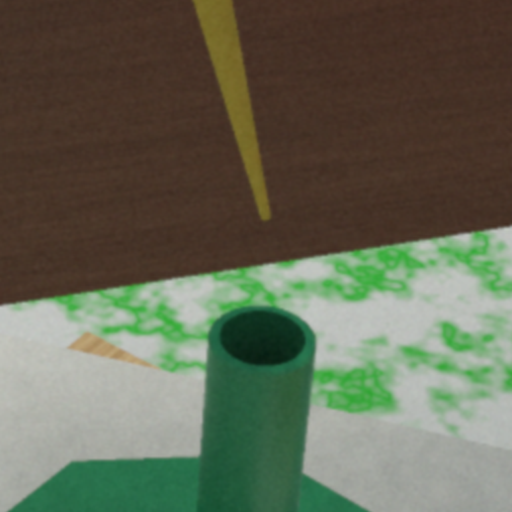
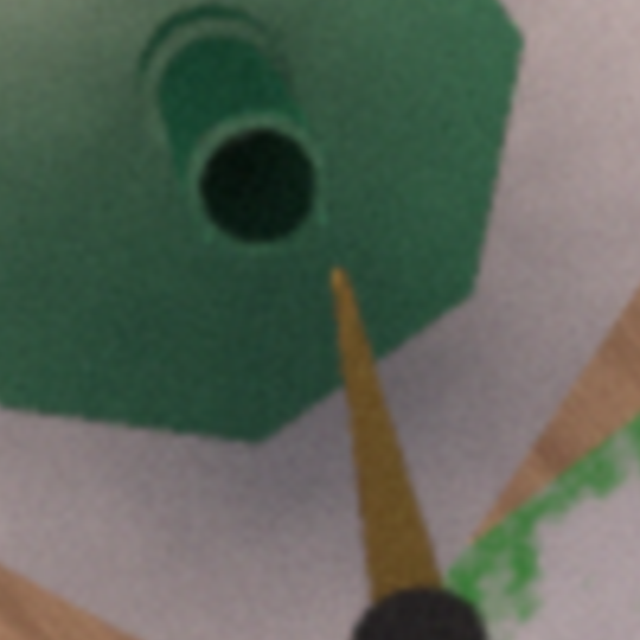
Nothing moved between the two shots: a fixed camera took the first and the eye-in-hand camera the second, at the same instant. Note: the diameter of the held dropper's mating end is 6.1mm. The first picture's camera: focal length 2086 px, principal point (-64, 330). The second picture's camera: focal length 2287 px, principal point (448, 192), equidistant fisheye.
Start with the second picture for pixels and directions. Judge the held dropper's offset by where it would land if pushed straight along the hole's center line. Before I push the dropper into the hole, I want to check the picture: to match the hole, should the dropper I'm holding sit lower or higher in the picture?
higher
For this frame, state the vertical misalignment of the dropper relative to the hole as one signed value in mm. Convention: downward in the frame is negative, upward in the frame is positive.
-3.0 mm
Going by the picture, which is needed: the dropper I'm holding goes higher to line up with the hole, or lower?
higher
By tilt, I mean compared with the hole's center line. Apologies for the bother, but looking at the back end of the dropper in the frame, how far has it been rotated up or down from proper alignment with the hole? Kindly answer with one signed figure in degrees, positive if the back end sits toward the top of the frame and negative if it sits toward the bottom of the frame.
-15°
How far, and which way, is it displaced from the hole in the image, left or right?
4.9 mm right
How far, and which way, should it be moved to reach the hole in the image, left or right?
4.9 mm left
